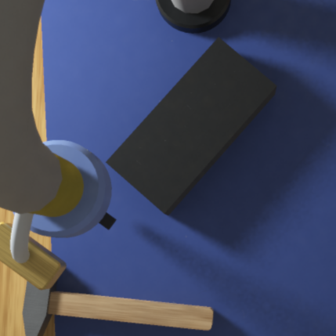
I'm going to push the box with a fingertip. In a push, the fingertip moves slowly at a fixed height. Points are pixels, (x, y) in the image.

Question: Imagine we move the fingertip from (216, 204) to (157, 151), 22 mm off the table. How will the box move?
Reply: It slides, and turns clockwise by about 30° (seen from above).
